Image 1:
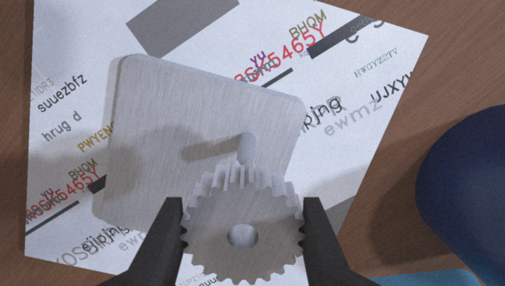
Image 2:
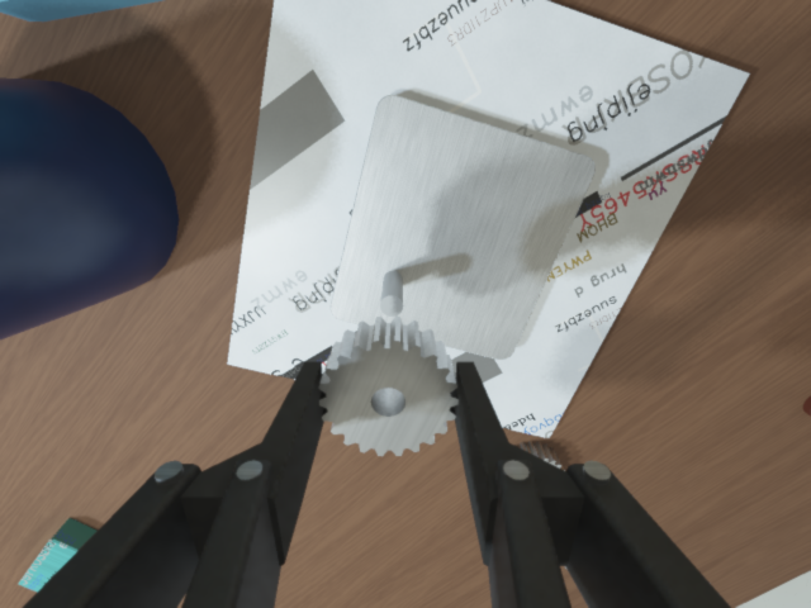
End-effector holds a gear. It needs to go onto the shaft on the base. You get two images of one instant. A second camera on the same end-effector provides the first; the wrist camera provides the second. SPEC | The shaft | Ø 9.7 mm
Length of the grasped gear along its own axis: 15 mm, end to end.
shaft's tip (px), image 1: (246, 166)
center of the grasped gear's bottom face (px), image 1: (243, 209)
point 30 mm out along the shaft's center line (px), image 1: (245, 200)
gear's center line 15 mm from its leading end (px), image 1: (242, 236)
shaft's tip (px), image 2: (391, 306)
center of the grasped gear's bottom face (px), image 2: (389, 372)
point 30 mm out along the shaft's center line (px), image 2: (390, 340)
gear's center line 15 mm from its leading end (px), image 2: (388, 401)
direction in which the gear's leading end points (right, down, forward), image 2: [0.00, -0.39, 0.92]
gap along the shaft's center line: 0.0430 m
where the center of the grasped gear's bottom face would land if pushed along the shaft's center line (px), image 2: (392, 315)
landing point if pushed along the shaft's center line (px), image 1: (246, 158)
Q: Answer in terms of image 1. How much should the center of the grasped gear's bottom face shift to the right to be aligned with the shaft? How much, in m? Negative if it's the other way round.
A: 0.0003
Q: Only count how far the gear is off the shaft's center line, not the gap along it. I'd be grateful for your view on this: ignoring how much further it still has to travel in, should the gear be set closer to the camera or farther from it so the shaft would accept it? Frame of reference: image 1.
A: farther
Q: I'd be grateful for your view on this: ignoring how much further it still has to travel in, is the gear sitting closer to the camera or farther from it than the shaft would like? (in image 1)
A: closer
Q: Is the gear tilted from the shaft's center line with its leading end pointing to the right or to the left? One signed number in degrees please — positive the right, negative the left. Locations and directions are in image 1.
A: 0
